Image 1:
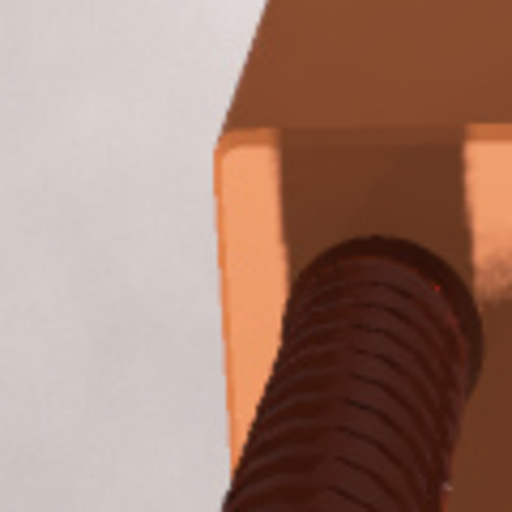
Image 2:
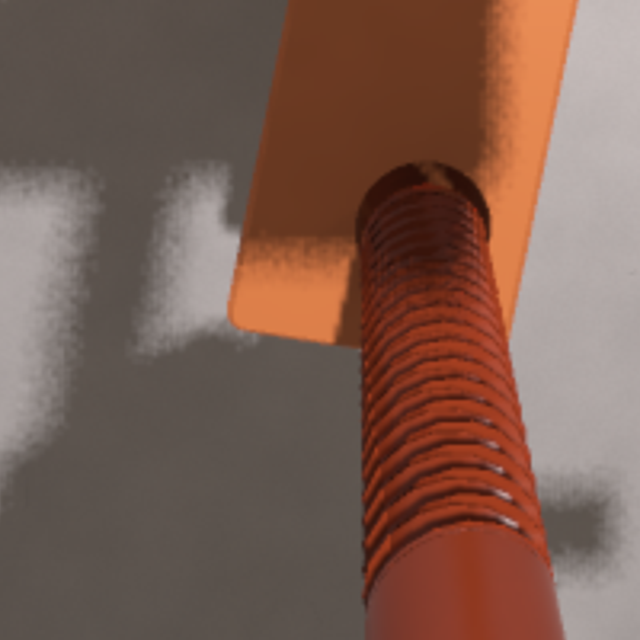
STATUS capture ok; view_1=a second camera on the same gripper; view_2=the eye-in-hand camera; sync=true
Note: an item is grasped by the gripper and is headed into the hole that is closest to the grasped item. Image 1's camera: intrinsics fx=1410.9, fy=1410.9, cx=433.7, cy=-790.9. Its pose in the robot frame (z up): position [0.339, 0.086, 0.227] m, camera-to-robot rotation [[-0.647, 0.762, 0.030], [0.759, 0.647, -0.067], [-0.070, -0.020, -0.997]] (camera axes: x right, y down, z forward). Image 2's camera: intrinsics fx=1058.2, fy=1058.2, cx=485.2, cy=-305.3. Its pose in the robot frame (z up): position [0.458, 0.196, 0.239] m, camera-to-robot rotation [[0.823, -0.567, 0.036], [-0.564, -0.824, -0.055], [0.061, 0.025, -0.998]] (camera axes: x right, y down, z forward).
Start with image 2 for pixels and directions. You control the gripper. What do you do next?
Tilt the item's tail end 3° left and 5° to the near side, pivoting on its leading end. Move the item 1 mm to the near side. Then guide it straight in.
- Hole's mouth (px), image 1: (381, 339)
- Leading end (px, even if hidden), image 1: (377, 350)
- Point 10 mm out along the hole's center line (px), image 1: (367, 439)
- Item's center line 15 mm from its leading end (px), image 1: (339, 497)
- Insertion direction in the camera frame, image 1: [0.07, 0.02, 1.00]
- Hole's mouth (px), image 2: (423, 228)
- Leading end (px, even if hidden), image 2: (423, 240)
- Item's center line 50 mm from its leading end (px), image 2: (463, 629)
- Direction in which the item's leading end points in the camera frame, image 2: [-0.12, -0.11, 0.99]
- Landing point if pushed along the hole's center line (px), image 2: (423, 232)
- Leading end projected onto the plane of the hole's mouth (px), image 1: (380, 333)
